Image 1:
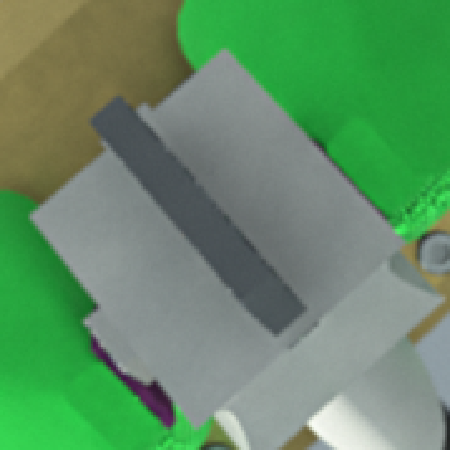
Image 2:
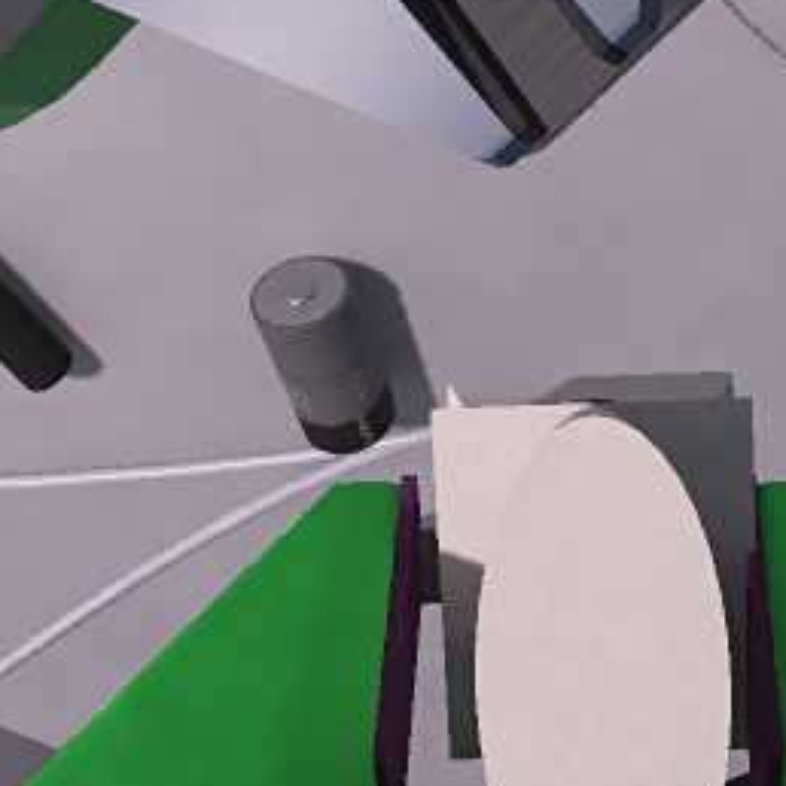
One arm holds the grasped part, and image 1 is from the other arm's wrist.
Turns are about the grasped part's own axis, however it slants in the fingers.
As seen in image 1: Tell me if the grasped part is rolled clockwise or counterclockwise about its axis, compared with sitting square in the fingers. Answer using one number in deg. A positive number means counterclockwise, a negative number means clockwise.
-2

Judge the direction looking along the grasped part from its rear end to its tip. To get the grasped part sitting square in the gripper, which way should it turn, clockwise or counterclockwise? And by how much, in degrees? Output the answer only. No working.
2 degrees clockwise
